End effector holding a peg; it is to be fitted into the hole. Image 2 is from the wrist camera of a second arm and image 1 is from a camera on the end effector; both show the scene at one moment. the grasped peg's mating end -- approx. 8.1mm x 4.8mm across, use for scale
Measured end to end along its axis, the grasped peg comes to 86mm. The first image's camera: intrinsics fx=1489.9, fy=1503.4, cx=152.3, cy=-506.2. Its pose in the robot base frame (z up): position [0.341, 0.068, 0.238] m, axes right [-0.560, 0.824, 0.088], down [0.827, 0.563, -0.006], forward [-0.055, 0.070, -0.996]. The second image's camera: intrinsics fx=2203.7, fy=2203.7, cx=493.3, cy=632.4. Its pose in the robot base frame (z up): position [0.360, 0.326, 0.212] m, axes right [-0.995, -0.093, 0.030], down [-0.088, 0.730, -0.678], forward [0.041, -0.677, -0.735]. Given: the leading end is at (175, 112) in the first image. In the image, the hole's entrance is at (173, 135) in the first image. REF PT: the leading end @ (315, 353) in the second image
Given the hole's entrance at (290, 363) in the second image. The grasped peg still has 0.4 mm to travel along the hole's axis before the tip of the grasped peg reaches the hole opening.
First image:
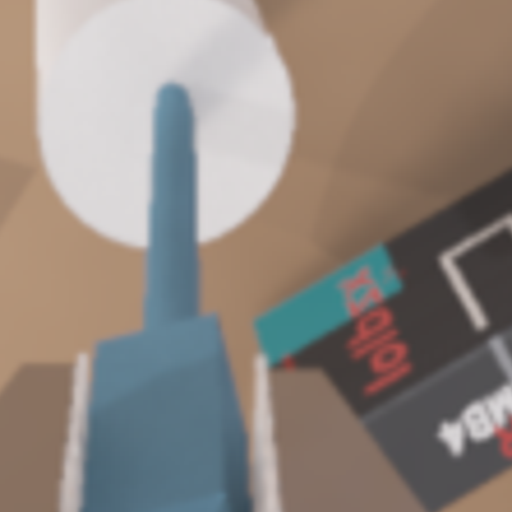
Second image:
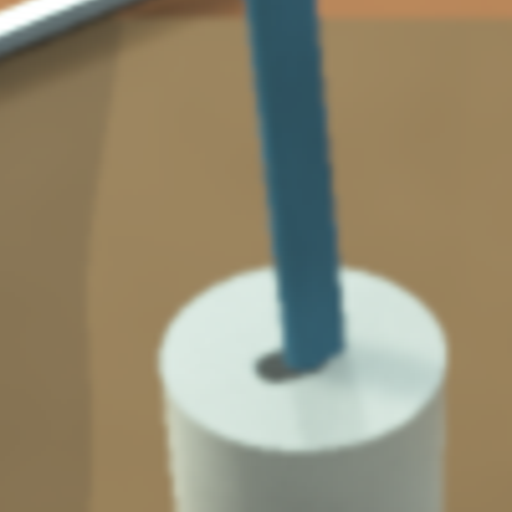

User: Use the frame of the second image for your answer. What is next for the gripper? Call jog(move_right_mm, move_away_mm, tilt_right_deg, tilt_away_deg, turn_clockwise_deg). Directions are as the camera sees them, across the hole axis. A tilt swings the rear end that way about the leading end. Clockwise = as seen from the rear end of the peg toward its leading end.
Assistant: jog(-3.0, -1.1, 3, -6, 16)

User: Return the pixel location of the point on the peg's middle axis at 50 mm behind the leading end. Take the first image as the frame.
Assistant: (172, 325)

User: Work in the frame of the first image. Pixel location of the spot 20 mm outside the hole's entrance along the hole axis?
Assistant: (190, 207)

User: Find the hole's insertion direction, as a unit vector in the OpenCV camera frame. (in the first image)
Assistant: [-0.09, 0.01, 1.00]

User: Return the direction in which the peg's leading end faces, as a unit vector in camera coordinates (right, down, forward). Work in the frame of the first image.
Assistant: [0.02, 0.00, 1.00]

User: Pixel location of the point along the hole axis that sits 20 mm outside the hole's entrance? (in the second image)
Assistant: (283, 223)

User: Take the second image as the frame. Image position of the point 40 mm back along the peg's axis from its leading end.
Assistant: (284, 37)

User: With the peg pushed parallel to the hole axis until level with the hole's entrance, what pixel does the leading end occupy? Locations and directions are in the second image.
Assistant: (315, 356)

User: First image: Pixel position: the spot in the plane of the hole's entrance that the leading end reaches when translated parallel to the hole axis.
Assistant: (174, 111)
